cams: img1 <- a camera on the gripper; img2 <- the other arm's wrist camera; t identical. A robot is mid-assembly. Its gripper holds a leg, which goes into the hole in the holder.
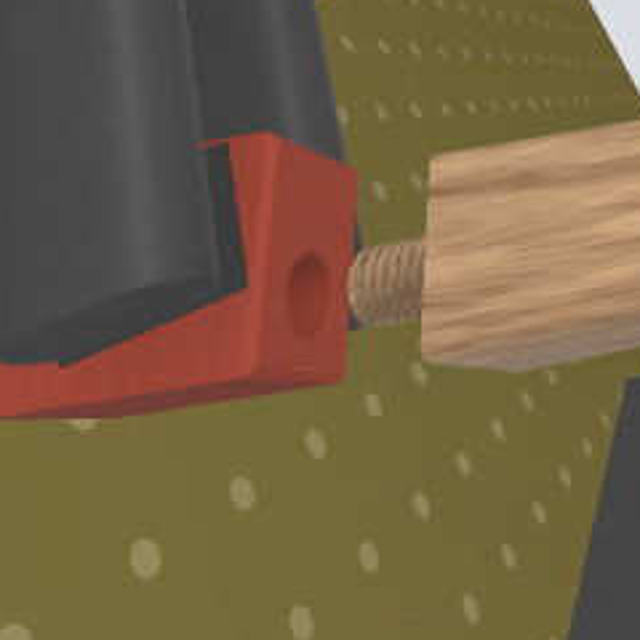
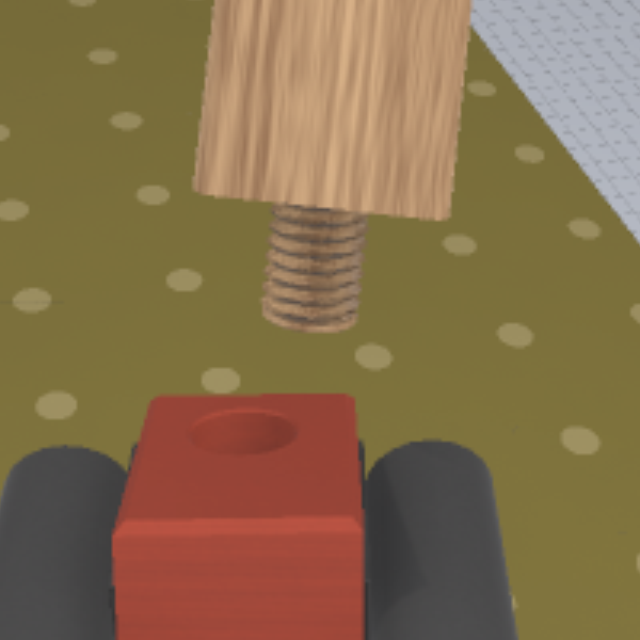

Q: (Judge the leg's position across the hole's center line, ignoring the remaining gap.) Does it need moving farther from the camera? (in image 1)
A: Yes.

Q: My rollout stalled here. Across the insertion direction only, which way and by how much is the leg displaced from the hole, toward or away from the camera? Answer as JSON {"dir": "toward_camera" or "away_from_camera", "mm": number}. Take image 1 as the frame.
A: {"dir": "toward_camera", "mm": 6.9}

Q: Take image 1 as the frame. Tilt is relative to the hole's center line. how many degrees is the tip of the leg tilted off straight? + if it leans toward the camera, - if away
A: -6.3°

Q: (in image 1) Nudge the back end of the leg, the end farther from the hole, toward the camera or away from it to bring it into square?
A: Away from it

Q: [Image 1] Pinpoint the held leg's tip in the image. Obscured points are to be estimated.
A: (370, 287)

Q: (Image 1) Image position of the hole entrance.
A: (311, 295)

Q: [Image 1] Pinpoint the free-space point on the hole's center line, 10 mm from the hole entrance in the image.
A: (384, 283)

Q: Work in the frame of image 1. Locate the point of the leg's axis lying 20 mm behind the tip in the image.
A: (517, 259)

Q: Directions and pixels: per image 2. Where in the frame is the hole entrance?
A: (243, 430)

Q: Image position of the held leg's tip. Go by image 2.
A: (309, 316)

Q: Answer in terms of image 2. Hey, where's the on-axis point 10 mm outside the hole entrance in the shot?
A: (241, 338)

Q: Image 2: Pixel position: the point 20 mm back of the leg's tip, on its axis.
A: (330, 122)

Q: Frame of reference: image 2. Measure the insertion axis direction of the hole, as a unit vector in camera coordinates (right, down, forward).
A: [0.00, 0.96, 0.28]

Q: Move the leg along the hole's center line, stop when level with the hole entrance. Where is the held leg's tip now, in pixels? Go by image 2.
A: (310, 423)

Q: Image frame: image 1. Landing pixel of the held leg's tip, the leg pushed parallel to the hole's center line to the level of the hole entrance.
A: (280, 301)
